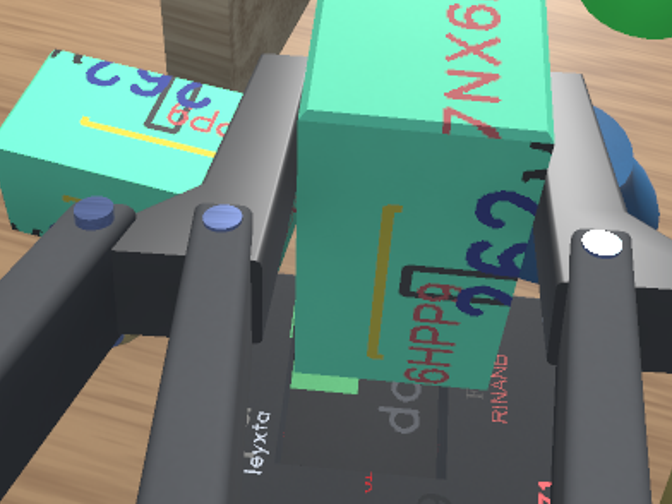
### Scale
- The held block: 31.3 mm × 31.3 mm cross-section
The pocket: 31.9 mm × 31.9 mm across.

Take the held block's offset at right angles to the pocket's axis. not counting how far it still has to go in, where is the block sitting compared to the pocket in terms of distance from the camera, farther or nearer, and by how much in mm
nearer, 1 mm

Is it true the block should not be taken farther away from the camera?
No

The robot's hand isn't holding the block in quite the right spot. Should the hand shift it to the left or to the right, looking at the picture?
It should shift it to the left.

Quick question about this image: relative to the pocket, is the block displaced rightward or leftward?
It's displaced rightward.
